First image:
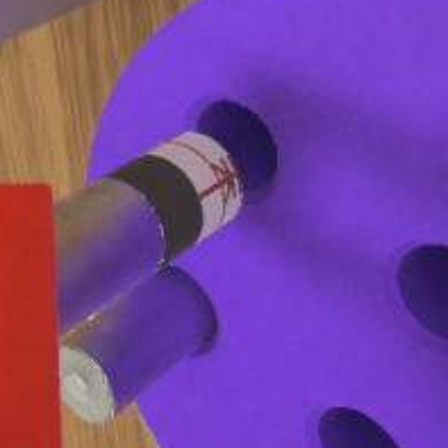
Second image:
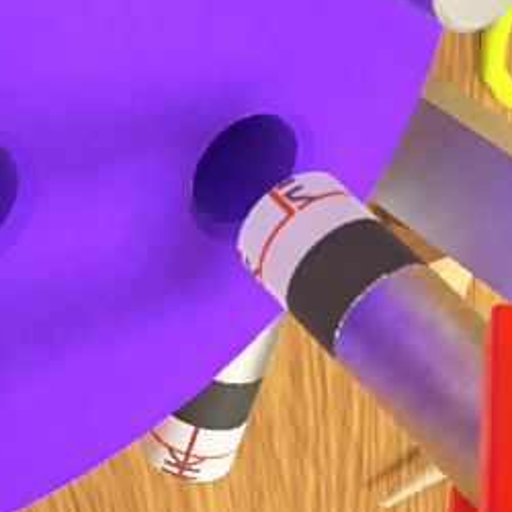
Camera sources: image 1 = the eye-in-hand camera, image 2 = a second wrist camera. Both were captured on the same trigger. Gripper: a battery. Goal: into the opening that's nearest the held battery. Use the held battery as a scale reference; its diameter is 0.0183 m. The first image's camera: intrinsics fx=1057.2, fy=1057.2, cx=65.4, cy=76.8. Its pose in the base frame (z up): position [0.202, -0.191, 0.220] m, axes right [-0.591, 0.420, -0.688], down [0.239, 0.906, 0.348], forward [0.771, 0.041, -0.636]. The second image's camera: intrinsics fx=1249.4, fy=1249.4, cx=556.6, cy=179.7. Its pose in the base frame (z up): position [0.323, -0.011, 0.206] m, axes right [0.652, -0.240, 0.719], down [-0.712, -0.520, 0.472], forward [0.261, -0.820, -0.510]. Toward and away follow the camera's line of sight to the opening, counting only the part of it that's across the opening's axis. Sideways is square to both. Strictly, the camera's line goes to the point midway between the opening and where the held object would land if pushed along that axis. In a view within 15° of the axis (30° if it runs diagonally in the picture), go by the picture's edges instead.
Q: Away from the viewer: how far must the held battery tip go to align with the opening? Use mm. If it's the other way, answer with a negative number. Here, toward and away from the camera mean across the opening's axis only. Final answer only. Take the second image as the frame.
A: 1.1
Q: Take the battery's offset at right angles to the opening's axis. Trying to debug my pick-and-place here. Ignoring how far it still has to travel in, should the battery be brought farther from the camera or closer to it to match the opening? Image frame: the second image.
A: Farther
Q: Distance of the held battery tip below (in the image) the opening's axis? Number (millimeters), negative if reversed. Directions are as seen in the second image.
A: 2.1
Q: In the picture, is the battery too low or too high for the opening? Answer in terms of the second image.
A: It's too low in the picture.
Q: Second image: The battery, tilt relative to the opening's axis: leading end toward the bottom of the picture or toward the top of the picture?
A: up
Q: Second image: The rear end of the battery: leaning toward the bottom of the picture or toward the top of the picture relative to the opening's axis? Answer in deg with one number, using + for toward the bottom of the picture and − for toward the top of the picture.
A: 5
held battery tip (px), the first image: (200, 178)
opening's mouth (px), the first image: (229, 150)
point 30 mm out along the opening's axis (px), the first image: (128, 218)
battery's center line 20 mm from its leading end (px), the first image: (133, 220)
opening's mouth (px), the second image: (253, 175)
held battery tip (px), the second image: (290, 222)
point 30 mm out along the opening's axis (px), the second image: (380, 275)
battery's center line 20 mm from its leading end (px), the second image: (372, 303)
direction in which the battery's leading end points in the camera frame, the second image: [-0.68, -0.55, 0.49]
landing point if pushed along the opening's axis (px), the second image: (241, 182)
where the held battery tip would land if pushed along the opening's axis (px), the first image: (240, 152)
